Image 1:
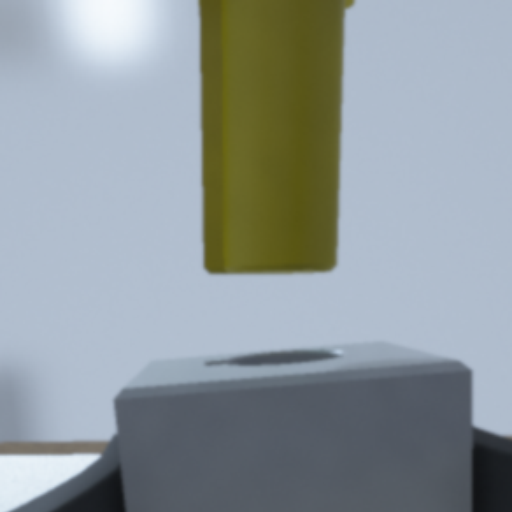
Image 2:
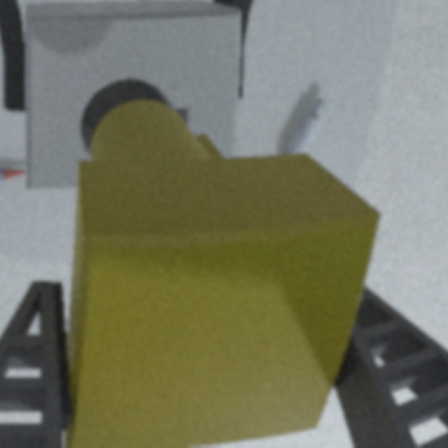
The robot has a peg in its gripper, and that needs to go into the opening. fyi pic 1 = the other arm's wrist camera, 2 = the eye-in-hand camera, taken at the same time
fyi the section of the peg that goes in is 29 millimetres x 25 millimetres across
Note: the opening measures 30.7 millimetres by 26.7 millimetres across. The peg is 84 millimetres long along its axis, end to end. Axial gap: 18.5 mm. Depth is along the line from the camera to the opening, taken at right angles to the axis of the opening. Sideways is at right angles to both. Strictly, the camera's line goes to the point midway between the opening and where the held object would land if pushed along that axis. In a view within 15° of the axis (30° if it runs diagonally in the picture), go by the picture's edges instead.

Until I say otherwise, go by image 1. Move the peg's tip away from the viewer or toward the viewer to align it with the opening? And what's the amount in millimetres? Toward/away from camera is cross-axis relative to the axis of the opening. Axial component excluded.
toward, 0.2 mm
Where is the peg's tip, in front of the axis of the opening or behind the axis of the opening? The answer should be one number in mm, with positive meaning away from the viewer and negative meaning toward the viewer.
0.2
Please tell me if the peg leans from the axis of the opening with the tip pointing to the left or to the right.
left
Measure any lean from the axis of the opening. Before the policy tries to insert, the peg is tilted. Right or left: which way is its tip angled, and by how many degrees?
Left, 4 degrees
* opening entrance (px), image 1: (283,357)
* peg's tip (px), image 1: (278,272)
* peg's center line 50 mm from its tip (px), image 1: (281,17)
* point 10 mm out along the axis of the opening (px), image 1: (281,312)
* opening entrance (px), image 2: (127,124)
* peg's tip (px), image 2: (140,146)
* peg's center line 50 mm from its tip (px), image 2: (175,236)
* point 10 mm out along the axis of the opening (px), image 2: (134,135)
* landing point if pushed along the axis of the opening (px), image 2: (127,125)
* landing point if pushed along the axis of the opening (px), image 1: (283,357)
